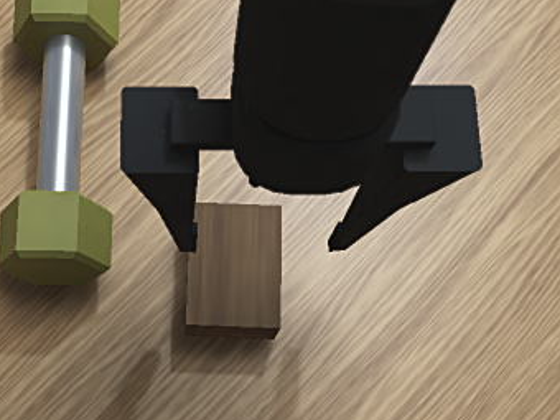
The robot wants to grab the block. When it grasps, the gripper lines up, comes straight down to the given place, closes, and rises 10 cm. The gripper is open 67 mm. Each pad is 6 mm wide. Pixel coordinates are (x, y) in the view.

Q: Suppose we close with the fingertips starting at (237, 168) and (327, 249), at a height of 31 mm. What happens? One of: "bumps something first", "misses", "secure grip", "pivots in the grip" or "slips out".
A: misses
